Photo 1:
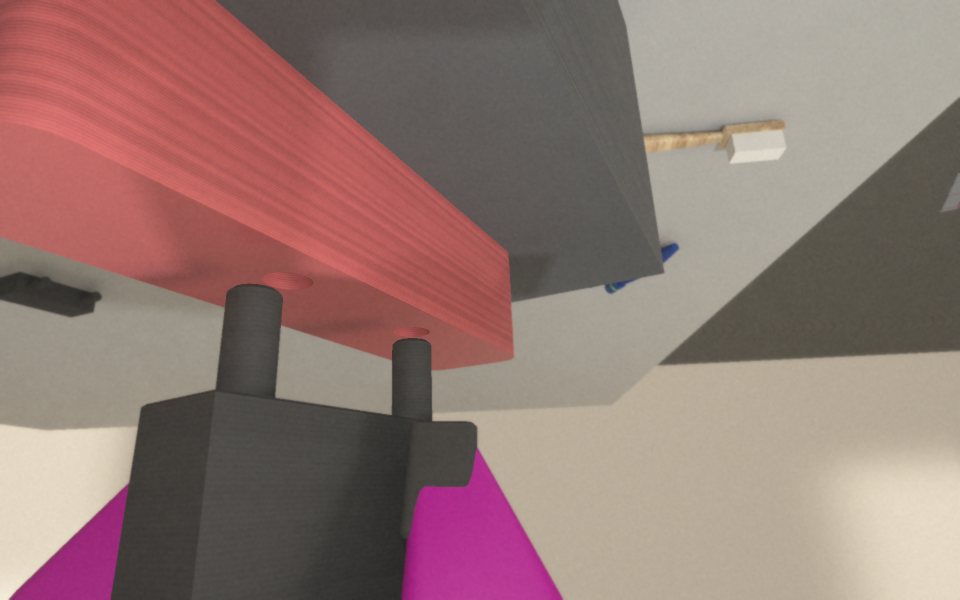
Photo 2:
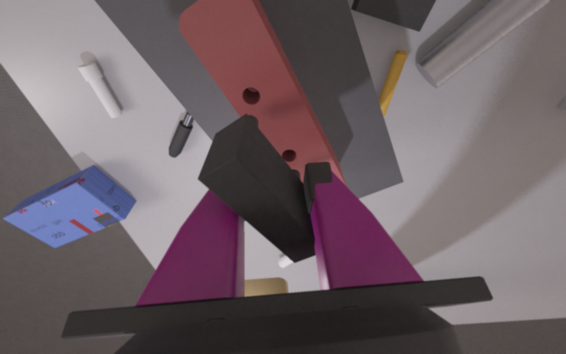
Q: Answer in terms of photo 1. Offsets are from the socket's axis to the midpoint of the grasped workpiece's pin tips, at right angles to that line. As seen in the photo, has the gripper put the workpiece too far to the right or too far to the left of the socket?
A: It has put it too far to the left.

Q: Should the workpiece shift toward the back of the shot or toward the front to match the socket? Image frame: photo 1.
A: Toward the back
